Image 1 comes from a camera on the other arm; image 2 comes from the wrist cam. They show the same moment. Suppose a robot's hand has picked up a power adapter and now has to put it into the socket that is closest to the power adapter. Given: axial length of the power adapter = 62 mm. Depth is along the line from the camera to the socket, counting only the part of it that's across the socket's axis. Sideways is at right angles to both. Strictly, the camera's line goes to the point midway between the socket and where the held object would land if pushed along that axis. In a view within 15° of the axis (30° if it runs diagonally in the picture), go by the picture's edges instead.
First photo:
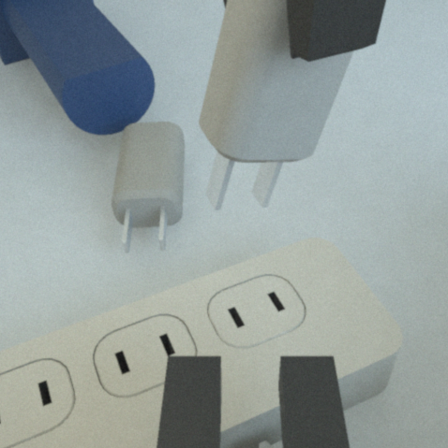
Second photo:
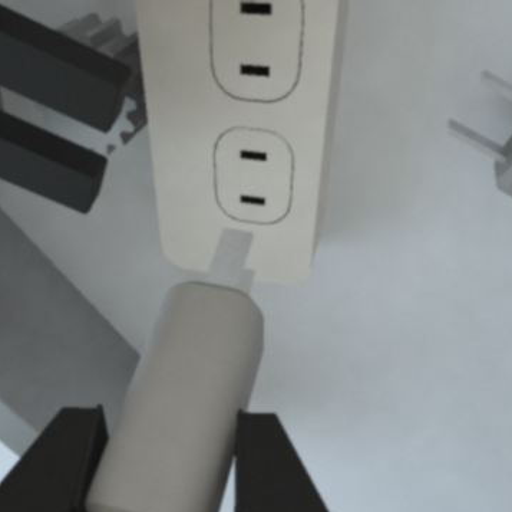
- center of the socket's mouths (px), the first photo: (256, 309)
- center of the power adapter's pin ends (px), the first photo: (236, 201)
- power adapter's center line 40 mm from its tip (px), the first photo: (285, 45)
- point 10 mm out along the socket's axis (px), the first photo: (256, 287)
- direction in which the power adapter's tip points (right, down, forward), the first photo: [-0.25, 0.76, 0.61]
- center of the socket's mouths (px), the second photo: (252, 178)
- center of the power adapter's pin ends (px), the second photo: (240, 250)
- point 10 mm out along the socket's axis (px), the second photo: (242, 196)
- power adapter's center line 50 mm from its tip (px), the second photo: (168, 472)
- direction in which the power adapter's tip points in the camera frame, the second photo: [0.26, -0.85, 0.46]
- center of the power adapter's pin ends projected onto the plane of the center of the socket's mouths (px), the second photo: (278, 174)
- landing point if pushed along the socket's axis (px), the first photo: (240, 294)

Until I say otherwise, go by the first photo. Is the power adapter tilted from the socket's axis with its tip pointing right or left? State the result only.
left

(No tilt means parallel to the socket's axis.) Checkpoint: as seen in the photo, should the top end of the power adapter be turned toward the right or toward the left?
left

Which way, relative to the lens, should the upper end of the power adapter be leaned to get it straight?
Toward the lens

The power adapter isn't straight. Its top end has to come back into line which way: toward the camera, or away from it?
toward

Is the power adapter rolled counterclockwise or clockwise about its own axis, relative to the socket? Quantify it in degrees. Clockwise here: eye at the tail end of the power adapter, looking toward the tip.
clockwise, 2.0 degrees

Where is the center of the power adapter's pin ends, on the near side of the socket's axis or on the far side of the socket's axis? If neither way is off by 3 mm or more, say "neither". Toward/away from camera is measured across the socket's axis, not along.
far side

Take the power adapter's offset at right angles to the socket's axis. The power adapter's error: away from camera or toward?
Away from the camera.
